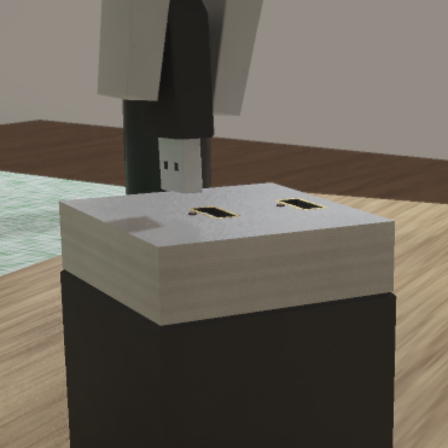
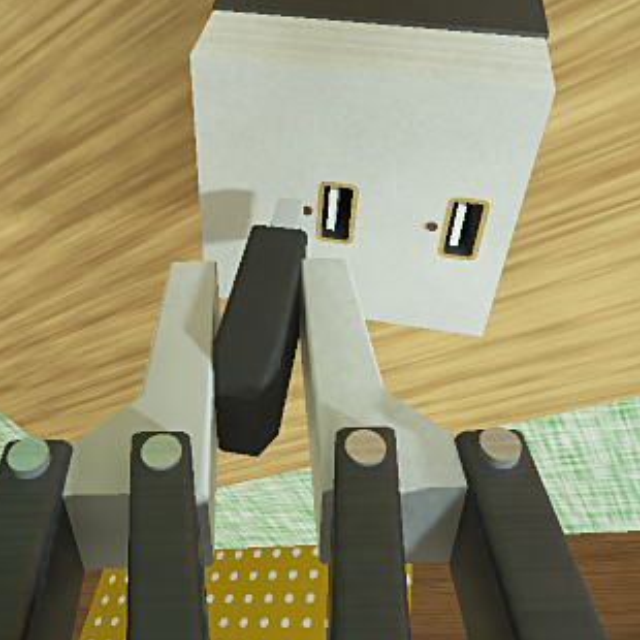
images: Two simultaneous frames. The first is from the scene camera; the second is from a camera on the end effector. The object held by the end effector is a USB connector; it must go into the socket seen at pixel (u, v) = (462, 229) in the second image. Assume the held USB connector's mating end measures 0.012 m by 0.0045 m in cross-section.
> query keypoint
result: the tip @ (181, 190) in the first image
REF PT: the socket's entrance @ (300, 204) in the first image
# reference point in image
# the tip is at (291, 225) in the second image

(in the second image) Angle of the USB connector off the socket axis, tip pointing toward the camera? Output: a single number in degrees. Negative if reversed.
-4.0
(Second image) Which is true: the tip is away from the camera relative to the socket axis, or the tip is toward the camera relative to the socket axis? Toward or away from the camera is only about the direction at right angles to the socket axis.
Toward
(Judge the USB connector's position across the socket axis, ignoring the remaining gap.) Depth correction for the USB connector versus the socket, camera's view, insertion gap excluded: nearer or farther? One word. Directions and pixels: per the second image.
farther
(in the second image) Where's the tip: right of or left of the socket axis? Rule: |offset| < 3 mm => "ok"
Left
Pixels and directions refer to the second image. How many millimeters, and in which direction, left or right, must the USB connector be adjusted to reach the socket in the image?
30.1 mm, right
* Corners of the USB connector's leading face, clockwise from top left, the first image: (161, 189), (179, 188), (203, 192), (184, 194)
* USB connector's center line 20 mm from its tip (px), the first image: (176, 99)
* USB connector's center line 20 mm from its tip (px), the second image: (270, 301)
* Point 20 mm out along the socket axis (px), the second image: (463, 313)
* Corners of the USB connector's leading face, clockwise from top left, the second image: (278, 196), (304, 199), (302, 252), (278, 249)
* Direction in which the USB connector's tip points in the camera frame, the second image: [0.20, -0.59, 0.78]
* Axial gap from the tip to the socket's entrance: 5.4 mm
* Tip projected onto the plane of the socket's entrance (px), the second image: (295, 205)
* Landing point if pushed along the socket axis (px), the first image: (182, 214)
